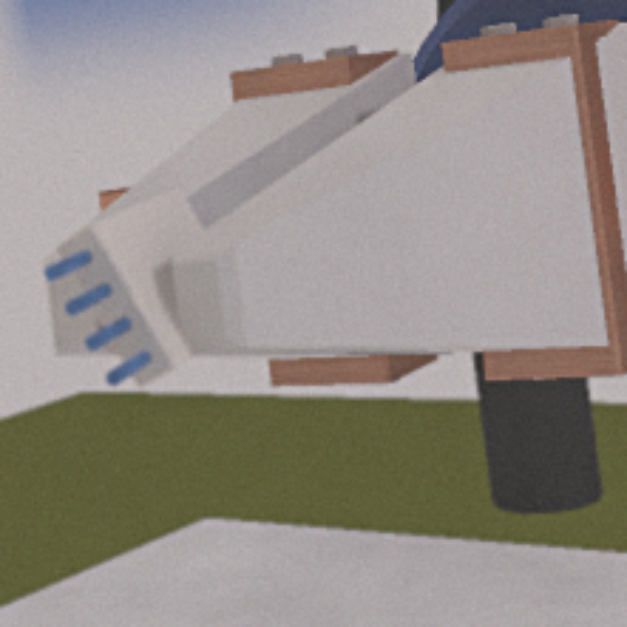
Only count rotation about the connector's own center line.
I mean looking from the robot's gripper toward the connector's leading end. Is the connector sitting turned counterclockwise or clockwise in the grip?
Clockwise
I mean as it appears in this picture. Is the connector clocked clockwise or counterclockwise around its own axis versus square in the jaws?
Counterclockwise
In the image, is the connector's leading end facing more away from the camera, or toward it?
Toward
